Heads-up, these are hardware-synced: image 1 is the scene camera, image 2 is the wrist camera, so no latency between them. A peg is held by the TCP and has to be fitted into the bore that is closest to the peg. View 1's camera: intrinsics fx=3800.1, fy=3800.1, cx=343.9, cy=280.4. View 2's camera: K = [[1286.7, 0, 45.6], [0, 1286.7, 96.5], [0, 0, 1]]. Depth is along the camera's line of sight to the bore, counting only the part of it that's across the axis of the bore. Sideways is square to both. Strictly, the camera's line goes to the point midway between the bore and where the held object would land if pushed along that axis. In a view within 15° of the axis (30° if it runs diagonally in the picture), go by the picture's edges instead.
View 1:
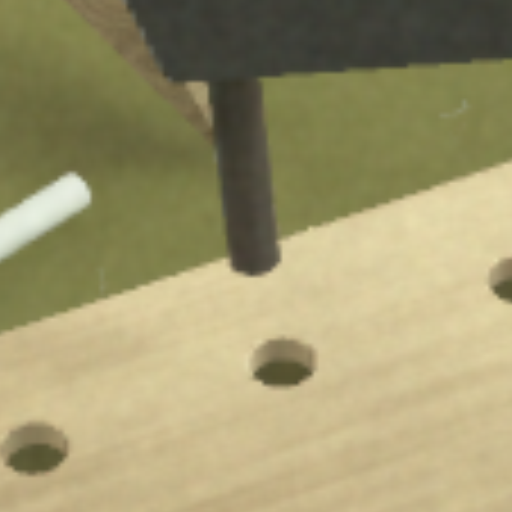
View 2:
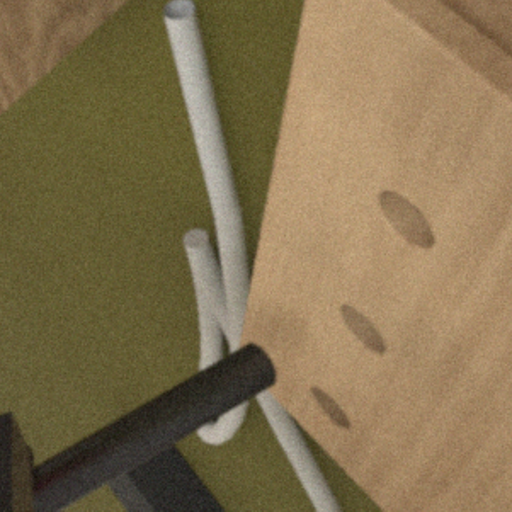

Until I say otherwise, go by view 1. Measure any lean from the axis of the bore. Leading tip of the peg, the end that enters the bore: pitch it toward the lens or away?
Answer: Away
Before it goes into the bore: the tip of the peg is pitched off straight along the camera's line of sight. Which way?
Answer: Toward the lens
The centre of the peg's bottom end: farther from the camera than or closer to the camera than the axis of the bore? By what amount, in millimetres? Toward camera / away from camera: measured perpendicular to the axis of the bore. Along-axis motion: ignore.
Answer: 4 mm farther
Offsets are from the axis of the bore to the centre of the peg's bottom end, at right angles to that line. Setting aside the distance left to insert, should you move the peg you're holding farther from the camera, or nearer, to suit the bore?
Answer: Nearer
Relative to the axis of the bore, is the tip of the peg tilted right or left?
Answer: Right
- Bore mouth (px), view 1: [281, 360]
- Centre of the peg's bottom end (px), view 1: [255, 263]
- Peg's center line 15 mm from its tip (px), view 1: [242, 149]
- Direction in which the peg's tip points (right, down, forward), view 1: [0.08, 0.80, 0.60]
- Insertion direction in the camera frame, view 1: [0.02, 0.69, 0.73]
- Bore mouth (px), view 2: [361, 330]
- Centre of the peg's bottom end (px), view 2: [265, 361]
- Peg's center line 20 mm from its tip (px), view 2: [121, 445]
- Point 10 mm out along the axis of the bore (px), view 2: [301, 382]
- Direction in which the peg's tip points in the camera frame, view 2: [0.87, -0.44, 0.23]
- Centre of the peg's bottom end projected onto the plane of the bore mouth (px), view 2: [331, 304]
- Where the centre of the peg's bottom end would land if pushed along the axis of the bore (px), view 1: [259, 334]
